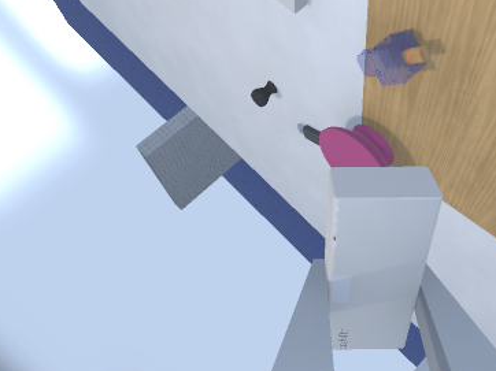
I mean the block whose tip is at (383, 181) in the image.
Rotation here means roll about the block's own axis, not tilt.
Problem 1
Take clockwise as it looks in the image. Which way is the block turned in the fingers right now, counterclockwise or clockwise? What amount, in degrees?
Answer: counterclockwise, 1°
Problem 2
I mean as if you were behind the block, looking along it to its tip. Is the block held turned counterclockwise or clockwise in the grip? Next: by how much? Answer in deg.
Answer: clockwise, 1°
